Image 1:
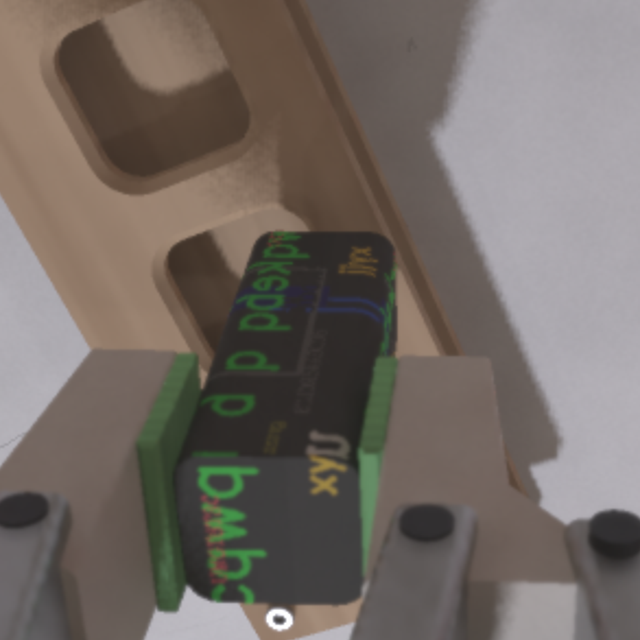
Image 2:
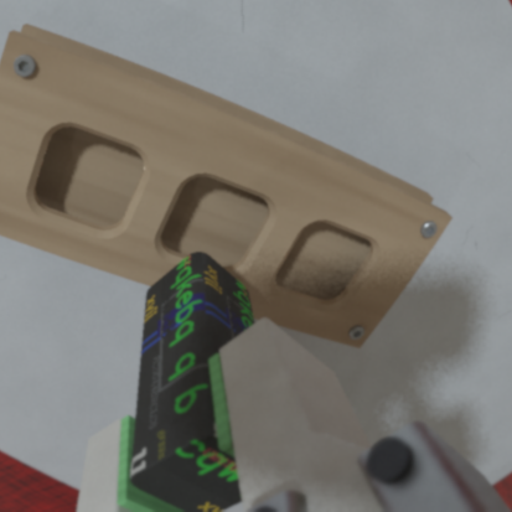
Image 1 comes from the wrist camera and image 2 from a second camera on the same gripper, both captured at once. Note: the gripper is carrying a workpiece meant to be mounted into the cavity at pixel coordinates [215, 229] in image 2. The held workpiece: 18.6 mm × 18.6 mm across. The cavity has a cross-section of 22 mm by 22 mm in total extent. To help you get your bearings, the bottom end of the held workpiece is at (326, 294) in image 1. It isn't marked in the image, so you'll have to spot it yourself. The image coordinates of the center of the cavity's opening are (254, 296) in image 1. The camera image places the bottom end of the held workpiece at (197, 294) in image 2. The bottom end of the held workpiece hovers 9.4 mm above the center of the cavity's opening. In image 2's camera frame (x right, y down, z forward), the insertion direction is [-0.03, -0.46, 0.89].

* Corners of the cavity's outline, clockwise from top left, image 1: (149, 255), (291, 201), (357, 337), (219, 384)
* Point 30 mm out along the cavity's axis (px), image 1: (210, 406)
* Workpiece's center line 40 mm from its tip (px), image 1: (285, 474)
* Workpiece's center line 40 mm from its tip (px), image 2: (204, 434)
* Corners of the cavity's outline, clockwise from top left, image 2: (191, 172), (278, 206), (236, 279), (154, 251)
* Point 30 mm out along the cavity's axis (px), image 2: (232, 311)
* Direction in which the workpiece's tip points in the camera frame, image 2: [0.01, -0.45, 0.89]
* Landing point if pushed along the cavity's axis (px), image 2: (195, 271)
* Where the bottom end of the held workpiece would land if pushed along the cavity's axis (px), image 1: (334, 265)

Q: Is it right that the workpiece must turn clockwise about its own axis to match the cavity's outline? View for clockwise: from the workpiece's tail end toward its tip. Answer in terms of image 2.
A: No

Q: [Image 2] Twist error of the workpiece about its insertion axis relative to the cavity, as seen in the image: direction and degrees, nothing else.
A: clockwise 22°

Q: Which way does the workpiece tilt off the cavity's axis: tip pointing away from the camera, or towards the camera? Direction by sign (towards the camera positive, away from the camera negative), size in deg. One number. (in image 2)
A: -1

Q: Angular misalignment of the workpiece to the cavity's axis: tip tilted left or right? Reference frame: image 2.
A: Right

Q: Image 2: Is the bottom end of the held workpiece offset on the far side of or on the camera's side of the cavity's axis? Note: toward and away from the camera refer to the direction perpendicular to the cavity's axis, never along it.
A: Far side

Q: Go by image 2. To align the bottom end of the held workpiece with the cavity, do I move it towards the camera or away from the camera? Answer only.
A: Towards

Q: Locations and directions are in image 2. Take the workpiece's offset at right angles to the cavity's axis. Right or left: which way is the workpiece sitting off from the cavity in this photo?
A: left

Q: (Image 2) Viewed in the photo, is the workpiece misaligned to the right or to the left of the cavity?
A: Left

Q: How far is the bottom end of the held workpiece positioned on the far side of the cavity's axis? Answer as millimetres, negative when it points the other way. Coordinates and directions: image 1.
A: -8.8

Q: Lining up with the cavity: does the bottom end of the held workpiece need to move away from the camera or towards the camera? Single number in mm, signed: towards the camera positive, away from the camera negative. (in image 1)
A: -8.8
